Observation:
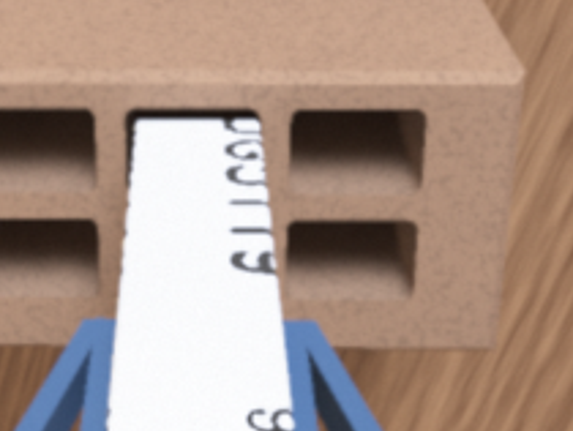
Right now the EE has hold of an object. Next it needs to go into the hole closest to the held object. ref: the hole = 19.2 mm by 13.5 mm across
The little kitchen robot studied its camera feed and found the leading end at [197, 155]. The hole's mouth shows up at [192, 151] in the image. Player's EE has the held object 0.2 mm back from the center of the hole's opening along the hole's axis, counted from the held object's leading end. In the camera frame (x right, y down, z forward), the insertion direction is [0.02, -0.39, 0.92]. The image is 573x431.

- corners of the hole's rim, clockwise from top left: [124, 107], [261, 108], [259, 194], [126, 193]
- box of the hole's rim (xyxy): [124, 107, 261, 194]
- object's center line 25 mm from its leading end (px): [198, 242]
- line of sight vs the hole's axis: 25 degrees
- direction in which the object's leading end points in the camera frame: [0.02, -0.39, 0.92]
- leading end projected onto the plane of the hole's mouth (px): [197, 155]
